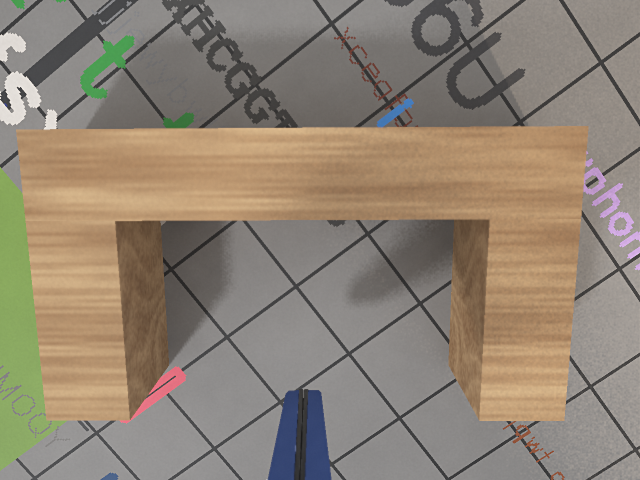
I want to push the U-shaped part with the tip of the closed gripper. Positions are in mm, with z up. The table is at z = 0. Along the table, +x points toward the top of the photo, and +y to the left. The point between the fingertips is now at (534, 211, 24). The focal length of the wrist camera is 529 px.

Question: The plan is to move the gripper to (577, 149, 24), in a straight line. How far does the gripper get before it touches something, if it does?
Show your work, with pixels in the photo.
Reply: Path of the gripper's tip: (304, 396) to (588, 212)
Height above the table: 24 mm to 24 mm
After 43 mm, a finger hits the U-shaped part at (486, 323).
Answer: About 43 mm

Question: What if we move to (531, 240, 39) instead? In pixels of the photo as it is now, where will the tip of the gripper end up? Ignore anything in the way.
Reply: (159, 443)

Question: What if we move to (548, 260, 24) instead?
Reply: (91, 338)
